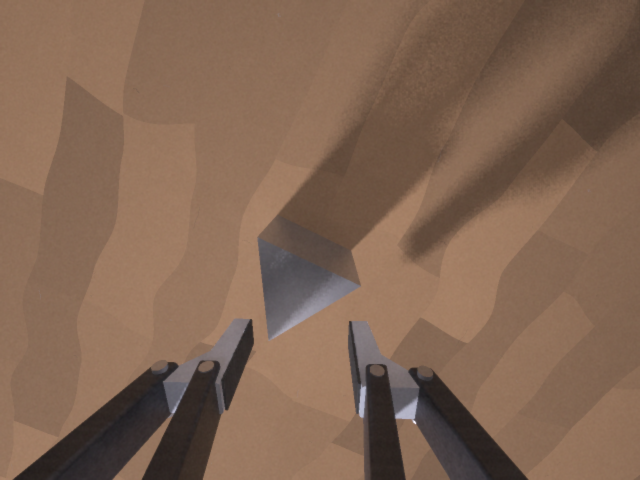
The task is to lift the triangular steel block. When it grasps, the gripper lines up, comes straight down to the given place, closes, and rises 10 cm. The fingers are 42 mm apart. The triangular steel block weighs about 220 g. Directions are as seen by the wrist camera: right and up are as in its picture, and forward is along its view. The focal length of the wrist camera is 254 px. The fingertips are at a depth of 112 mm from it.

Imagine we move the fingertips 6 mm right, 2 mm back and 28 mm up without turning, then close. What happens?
It's held firmly, and lifts cleanly.

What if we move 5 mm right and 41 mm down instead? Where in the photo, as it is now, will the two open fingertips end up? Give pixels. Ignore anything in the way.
(264, 424) and (359, 426)

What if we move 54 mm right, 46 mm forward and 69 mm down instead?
(359, 414) and (427, 416)

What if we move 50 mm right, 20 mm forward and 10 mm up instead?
(358, 297) and (439, 299)

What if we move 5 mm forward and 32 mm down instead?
(256, 396) and (347, 398)

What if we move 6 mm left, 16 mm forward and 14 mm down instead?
(250, 346) and (333, 348)
